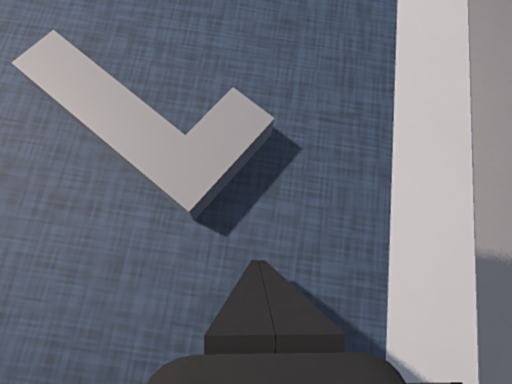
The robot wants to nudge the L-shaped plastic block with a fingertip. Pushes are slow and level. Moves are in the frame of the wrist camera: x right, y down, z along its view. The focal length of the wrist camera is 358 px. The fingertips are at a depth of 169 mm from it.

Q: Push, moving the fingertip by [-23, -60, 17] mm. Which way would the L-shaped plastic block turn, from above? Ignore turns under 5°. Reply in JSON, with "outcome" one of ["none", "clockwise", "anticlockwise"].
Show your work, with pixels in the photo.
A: The push goes from [257, 273] to [213, 150].
In the photo, it goes mostly up.
The center of mass is at [147, 126].
The push's line passes right of the center of mass.
Pushing up, right of the center of mass, turns it counterclockwise.
Answer: {"outcome": "anticlockwise"}
